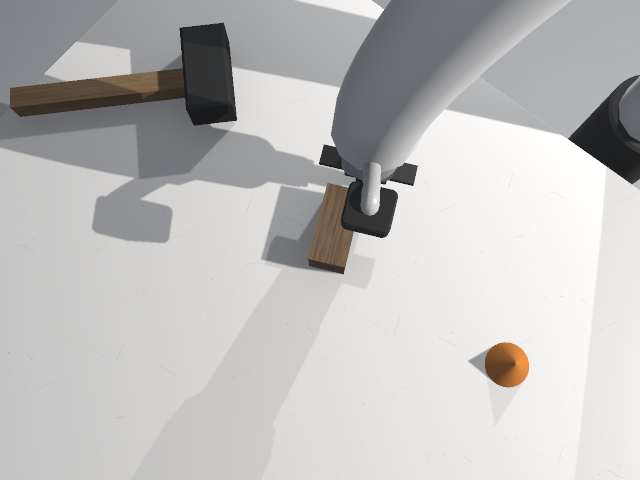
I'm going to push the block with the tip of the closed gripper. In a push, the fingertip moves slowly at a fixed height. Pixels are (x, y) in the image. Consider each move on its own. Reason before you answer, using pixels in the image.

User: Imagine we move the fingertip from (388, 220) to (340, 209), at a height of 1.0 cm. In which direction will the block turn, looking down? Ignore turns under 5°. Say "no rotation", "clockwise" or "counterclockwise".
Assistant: Center of mass: (335, 229)
Looking along the push, its line passes 2.3 cm right of the center of mass.
Pushing on the right turns it counterclockwise.
Answer: counterclockwise

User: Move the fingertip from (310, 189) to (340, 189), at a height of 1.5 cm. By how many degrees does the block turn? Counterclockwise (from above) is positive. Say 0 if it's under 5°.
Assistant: Center of mass: (335, 229)
Looking along the push, its line passes 4.1 cm left of the center of mass.
Pushing on the left turns it clockwise.
Answer: -24
